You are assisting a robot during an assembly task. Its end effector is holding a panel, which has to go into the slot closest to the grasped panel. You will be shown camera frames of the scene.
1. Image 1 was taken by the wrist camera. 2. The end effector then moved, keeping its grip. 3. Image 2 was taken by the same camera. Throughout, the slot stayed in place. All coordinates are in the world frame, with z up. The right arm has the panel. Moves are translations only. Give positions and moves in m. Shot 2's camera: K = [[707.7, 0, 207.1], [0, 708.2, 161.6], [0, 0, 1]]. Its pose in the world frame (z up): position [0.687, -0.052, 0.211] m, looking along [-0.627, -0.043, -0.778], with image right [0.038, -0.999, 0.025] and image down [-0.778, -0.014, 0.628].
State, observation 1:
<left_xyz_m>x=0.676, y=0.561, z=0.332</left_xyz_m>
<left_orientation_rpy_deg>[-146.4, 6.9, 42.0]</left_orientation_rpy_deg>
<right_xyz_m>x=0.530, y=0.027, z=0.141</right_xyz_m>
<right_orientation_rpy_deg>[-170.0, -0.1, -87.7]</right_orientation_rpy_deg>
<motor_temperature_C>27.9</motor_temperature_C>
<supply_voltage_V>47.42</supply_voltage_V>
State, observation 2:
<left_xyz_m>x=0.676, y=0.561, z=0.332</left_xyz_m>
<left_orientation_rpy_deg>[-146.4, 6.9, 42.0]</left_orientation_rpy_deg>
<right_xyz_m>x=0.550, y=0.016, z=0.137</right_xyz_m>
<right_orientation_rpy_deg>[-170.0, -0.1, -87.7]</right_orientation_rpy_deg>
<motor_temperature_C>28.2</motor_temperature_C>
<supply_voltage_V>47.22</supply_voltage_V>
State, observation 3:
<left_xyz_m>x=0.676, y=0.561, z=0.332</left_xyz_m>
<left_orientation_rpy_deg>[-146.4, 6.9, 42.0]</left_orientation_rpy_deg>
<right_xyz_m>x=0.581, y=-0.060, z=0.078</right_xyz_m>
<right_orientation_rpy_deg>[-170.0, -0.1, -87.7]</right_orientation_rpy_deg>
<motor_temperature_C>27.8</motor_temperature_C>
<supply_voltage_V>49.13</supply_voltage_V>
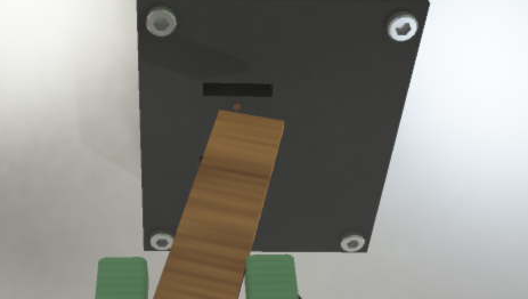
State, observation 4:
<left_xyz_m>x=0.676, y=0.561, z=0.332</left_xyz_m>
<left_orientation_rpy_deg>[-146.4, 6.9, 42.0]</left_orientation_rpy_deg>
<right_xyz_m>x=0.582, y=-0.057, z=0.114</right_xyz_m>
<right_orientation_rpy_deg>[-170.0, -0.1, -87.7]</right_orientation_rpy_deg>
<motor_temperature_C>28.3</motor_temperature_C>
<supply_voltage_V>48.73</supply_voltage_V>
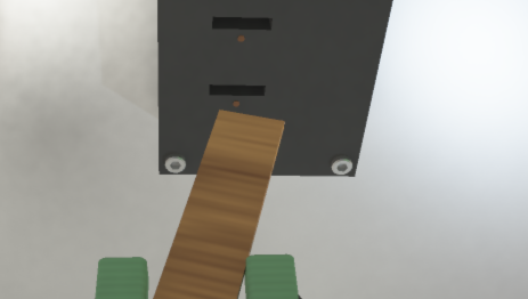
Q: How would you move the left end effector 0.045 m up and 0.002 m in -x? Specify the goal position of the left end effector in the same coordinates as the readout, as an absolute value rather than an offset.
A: x=0.674, y=0.561, z=0.377
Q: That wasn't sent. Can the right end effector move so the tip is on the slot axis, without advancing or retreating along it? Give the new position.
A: x=0.582, y=-0.058, z=0.114
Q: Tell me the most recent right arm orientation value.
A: [-170.0, -0.1, -87.7]
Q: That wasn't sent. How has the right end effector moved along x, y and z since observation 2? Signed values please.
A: x=0.032, y=-0.073, z=-0.023
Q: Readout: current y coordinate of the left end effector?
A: 0.561 m
